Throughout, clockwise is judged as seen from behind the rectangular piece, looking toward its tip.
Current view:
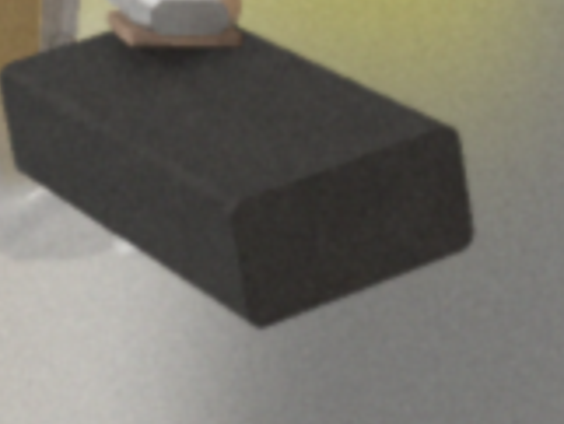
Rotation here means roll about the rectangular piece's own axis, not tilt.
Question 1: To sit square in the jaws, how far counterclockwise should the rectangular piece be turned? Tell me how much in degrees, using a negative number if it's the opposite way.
15
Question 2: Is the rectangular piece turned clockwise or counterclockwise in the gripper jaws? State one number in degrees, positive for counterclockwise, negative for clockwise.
-15
